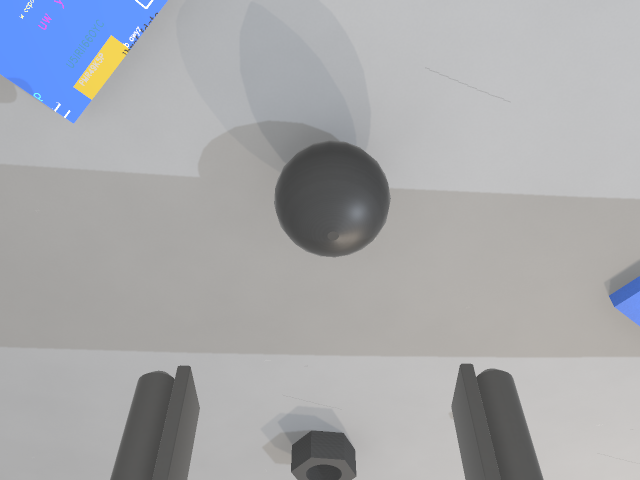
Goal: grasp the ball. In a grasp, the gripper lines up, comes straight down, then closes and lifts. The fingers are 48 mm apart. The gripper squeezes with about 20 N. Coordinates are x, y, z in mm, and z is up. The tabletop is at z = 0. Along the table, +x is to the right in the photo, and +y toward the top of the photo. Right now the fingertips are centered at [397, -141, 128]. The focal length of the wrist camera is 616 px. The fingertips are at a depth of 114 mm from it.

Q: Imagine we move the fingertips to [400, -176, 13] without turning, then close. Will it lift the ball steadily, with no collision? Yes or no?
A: Yes

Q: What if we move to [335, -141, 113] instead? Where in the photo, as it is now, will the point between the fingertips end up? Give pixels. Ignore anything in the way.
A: [20, 325]

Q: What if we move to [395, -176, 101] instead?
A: [317, 385]
